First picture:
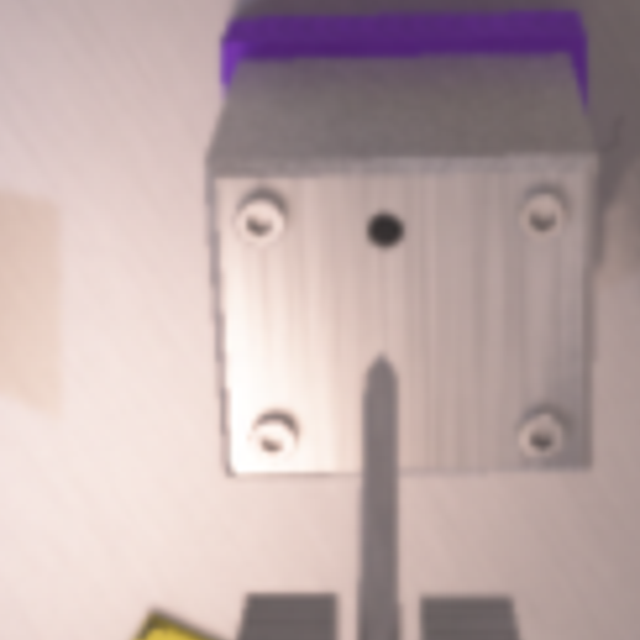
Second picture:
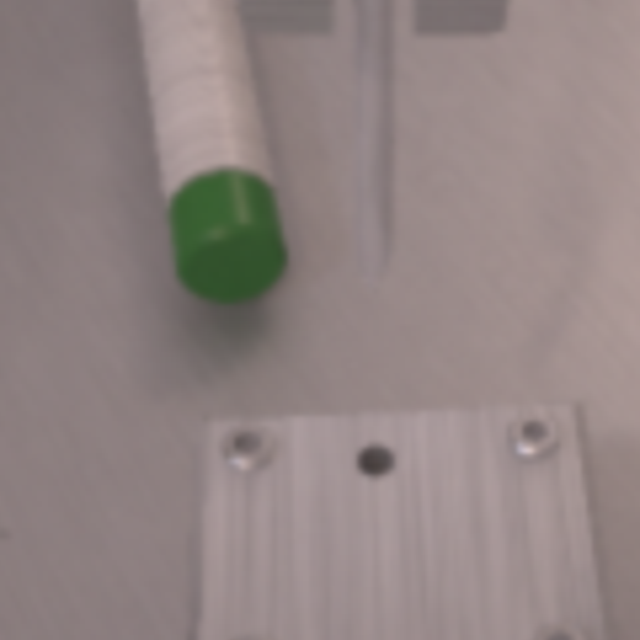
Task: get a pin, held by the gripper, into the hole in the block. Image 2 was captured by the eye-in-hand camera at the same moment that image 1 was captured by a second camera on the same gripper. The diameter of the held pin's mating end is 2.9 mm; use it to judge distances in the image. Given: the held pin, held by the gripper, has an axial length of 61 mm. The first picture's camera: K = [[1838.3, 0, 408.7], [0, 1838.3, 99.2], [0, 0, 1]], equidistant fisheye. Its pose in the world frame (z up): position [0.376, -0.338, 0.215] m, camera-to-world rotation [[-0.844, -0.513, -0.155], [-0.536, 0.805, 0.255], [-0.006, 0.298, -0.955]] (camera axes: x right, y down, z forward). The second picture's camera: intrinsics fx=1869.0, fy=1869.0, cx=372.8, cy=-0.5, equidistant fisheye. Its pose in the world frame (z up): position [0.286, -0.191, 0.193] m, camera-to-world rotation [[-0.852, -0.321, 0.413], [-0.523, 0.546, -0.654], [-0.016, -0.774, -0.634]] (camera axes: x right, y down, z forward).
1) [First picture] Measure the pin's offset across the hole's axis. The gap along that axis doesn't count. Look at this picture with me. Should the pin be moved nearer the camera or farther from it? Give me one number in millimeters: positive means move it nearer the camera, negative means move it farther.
+1.2 mm

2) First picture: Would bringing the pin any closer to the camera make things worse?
No

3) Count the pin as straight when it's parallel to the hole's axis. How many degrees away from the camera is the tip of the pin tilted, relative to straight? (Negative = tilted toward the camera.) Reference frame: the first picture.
-3°

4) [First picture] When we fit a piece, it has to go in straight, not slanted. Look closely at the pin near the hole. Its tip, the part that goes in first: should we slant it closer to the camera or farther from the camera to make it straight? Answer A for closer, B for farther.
B
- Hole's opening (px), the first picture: (385,230)
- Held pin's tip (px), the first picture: (381,354)
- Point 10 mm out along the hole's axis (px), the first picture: (383,270)
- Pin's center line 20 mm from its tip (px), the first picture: (379,479)
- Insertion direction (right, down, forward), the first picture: [0.01, -0.30, 0.95]
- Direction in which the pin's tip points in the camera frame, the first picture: [-0.01, -0.34, 0.94]
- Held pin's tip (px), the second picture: (373,291)
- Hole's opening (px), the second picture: (375,460)
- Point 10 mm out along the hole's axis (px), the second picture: (374,395)
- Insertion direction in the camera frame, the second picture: [0.02, 0.77, 0.63]
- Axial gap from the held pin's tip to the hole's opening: 25.7 mm
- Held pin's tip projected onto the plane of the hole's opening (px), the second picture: (377,470)
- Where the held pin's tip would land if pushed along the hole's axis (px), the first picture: (386,242)

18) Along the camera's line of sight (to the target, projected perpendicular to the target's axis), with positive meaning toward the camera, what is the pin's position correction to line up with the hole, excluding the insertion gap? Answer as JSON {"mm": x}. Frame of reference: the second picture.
{"mm": -1.2}

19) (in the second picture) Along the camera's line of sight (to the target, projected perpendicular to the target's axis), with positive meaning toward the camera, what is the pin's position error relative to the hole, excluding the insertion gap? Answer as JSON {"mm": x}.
{"mm": 1.2}
